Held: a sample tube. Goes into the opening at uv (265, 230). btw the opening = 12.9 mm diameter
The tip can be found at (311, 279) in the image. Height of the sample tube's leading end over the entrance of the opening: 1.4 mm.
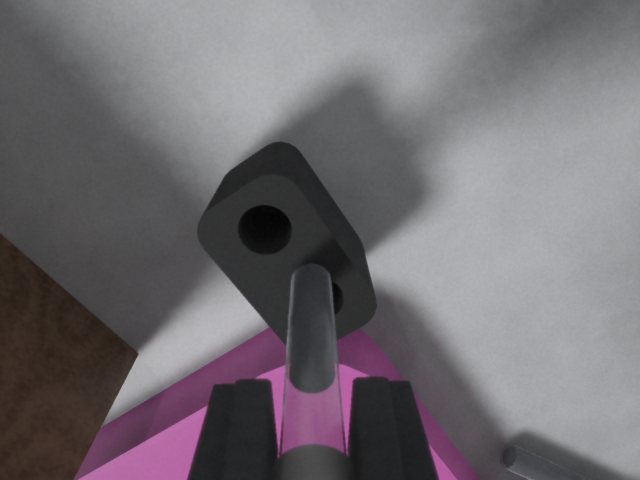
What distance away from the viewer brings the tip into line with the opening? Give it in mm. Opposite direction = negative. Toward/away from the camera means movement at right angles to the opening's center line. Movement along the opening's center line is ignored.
-11.5
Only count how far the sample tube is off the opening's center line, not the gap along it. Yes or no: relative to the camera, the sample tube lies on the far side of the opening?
Yes
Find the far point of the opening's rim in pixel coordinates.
(263, 254)
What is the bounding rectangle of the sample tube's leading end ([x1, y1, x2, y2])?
[293, 263, 328, 295]
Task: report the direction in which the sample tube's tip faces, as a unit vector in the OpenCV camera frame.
[-0.03, -0.40, 0.91]
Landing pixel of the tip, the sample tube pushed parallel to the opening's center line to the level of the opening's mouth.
(311, 276)
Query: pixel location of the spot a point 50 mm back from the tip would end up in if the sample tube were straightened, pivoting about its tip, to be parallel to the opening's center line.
(312, 439)
